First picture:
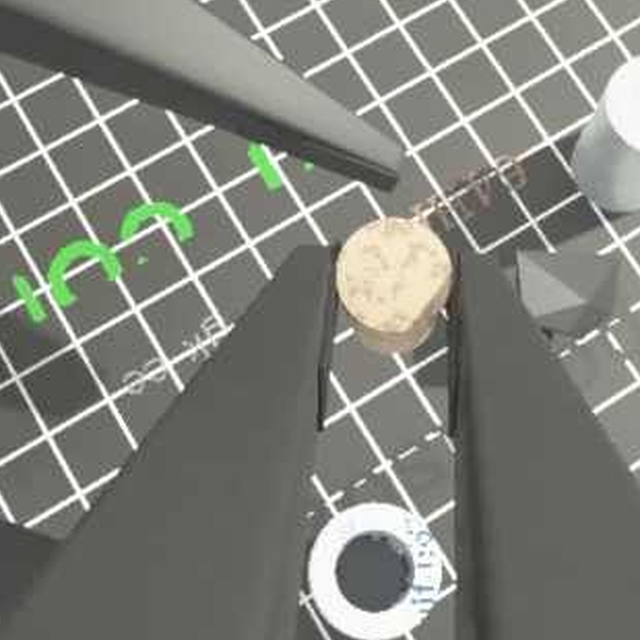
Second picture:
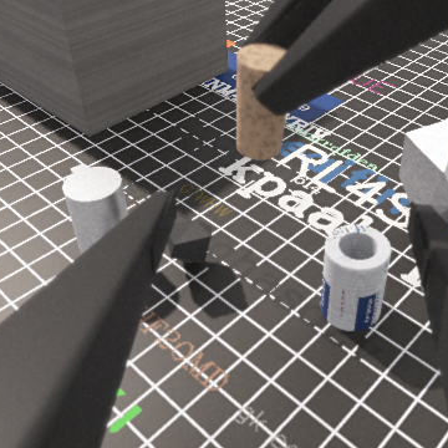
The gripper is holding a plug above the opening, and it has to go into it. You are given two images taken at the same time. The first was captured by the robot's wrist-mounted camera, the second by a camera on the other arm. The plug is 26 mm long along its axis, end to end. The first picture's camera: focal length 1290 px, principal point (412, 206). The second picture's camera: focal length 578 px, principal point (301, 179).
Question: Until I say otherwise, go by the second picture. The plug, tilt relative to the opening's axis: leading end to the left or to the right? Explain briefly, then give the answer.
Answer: Leading end at (258, 146)
20 mm back along its center line: (264, 78)
If it were straight, that would be at (258, 76)
The difference has a component of 6.2 px to the right
At about 4.19 px/mm, that's 6.2 / 4.19 = 1.5 mm
Its back end leans asin(1.5 / 20) = 4° that way, so its leading end points to the left
Final answer: left
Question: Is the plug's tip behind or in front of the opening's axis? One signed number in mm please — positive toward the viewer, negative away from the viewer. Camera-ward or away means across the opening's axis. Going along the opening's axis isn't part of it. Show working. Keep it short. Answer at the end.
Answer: Leading end at (258, 146), opening at (358, 245)
Gap along the axis ≈ 43.3 mm
Pushed straight in, it lands at (260, 264)
Its miss has a component of 24.6 px toward the viewer
Scale that way ≈ 2.28 px/mm
Offset = 24.6 / 2.28 = 10.8 mm
Final answer: 10.8
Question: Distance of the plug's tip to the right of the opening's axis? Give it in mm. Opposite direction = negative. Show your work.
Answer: Leading end at (258, 146), opening at (358, 245)
Gap along the axis ≈ 43.3 mm
Pushed straight in, it lands at (260, 264)
Its miss has a component of 96.4 px to the left
Scale that way ≈ 3.21 px/mm
Offset = 96.4 / 3.21 = 30.0 mm
Final answer: -30.0
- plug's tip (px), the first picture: (392, 311)
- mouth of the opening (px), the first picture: (374, 570)
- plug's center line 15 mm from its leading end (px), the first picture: (393, 290)
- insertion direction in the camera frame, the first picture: [-0.07, 0.30, 0.95]
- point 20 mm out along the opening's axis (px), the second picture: (364, 197)
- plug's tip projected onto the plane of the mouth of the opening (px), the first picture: (378, 370)
